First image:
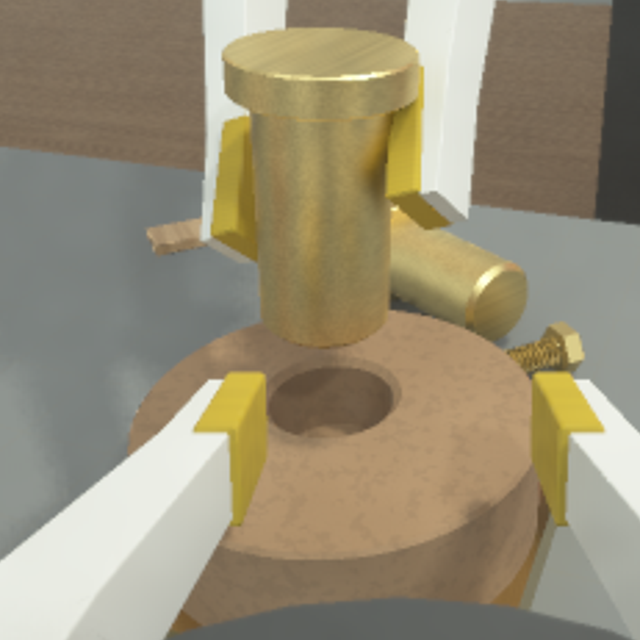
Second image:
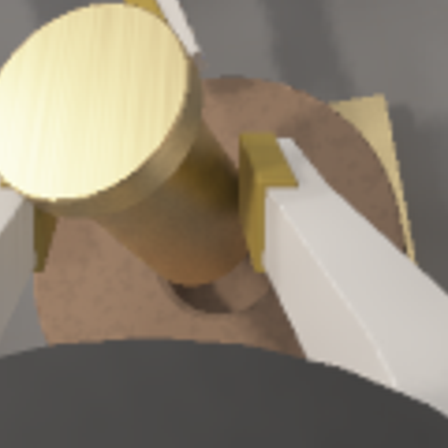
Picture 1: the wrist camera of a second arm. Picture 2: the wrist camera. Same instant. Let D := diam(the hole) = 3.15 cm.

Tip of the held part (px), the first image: (325, 318)
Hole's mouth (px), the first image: (330, 394)
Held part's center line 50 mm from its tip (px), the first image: (322, 115)
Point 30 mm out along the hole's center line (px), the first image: (321, 288)
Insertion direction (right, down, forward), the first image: [0.03, 0.87, 0.49]
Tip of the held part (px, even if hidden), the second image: (199, 224)
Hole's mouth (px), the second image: (219, 251)
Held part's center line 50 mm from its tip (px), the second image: (113, 130)
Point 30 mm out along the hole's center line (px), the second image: (187, 205)
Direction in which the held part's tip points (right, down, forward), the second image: [0.38, 0.50, 0.78]
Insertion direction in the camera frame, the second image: [0.31, 0.52, 0.79]
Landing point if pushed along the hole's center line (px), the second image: (221, 255)
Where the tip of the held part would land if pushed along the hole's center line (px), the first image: (331, 391)
